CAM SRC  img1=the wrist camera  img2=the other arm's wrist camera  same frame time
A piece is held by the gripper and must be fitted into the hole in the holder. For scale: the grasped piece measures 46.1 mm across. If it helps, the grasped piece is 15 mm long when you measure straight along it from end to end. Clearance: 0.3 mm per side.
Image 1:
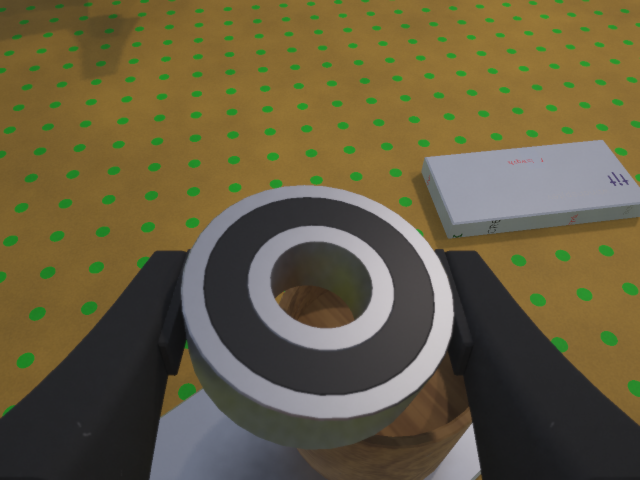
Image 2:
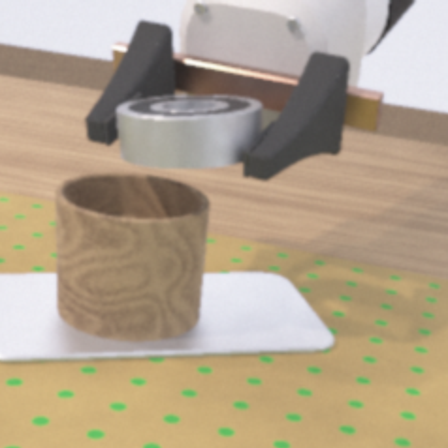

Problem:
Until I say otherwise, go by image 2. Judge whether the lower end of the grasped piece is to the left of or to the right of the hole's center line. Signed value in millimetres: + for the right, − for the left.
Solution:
18.2
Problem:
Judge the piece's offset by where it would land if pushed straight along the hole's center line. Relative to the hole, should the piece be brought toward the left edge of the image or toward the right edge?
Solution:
It should be brought toward the left edge.
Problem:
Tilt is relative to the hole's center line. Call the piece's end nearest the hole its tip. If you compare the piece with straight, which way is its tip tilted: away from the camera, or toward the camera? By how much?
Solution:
Toward the camera, 3.5 degrees
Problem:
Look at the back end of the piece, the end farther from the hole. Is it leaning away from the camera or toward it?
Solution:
Away
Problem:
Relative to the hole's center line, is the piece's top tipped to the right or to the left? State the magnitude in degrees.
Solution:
left, 7.2 deg
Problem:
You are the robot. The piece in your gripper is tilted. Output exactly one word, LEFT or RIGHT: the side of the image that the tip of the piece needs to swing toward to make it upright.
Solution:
LEFT
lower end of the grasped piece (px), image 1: (310, 323)
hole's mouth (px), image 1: (385, 329)
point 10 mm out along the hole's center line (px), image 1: (391, 307)
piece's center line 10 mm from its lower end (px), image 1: (318, 296)
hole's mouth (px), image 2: (133, 195)
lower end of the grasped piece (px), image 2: (191, 153)
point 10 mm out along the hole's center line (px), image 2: (135, 164)
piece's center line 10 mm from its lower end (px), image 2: (190, 120)
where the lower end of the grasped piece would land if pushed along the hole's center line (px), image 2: (188, 200)
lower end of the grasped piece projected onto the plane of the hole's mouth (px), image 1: (311, 358)
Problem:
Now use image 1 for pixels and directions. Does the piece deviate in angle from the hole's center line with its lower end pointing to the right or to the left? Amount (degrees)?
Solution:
left, 7.9 deg
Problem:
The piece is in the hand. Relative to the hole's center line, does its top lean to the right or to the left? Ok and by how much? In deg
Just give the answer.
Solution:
right, 7.9 deg
